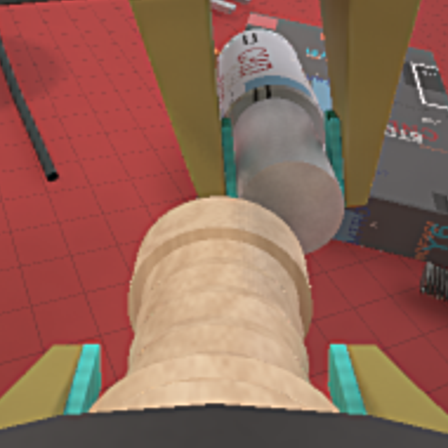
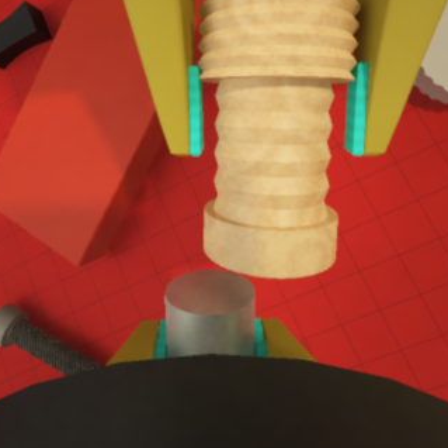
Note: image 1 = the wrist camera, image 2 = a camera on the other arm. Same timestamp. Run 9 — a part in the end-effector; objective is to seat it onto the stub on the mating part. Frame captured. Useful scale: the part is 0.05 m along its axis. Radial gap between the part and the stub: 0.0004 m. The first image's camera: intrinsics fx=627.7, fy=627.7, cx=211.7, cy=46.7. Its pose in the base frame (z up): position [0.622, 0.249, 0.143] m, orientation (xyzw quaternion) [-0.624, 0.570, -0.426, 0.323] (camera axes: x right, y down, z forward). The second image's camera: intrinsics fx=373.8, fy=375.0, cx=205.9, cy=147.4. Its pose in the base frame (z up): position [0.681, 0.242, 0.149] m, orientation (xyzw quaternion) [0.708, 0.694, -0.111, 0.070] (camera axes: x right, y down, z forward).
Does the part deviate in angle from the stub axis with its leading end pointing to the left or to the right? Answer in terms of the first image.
Right

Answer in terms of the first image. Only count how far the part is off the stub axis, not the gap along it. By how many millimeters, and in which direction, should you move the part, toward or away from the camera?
7 mm toward the camera

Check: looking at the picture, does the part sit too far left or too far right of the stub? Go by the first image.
Too far left

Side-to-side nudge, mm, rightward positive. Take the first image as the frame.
13 mm

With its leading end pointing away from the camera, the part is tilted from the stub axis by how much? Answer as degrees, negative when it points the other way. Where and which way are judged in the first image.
-1
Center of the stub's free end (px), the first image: x=291, y=209
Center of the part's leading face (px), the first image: x=220, y=271
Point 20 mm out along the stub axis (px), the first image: x=309, y=283
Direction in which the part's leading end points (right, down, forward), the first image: [0.03, -0.27, 0.96]
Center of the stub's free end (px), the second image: x=209, y=289
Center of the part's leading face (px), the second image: x=267, y=249
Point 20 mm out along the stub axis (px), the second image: x=208, y=190
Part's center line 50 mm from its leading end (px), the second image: x=276, y=7
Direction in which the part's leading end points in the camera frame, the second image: [-0.01, 0.99, 0.12]
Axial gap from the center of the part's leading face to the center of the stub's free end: 5 mm
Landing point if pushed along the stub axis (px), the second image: x=267, y=271
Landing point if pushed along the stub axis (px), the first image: x=220, y=254
